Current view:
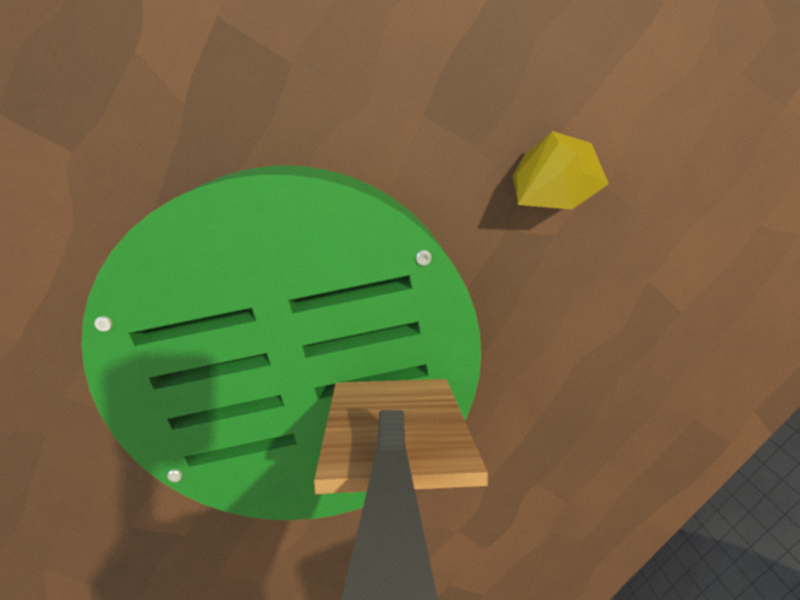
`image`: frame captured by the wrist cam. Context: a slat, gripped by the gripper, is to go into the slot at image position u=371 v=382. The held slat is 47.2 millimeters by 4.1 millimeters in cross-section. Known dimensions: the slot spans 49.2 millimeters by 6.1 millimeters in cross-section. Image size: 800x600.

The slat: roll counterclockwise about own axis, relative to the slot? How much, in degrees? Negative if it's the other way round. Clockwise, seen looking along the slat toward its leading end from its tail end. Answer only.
-10
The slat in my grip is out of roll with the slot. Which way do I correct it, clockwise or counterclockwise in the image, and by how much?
Counterclockwise, by 10°.
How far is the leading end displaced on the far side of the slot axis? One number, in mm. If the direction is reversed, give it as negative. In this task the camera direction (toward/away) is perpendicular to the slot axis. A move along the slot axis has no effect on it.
+1
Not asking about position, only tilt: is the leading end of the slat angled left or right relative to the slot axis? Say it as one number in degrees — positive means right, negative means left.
+1
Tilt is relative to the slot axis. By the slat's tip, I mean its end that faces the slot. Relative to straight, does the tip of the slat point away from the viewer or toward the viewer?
away
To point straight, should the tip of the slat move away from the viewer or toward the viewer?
toward
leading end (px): (391, 385)
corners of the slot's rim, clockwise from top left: (314, 387), (426, 364), (428, 376), (317, 399)
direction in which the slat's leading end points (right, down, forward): [-0.06, -0.18, 0.98]
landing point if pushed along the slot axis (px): (390, 381)
